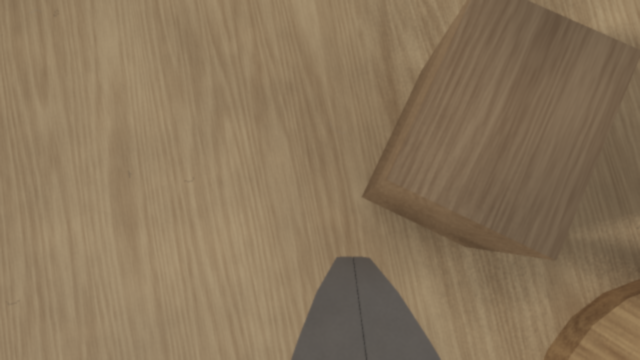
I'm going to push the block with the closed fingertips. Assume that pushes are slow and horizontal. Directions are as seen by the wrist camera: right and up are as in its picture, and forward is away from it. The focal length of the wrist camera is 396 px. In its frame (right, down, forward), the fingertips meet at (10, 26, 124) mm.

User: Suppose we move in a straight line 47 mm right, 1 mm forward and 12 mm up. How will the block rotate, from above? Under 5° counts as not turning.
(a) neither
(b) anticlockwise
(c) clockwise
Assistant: b

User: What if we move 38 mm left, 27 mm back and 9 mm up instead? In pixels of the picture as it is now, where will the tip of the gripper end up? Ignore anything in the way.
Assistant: (206, 251)
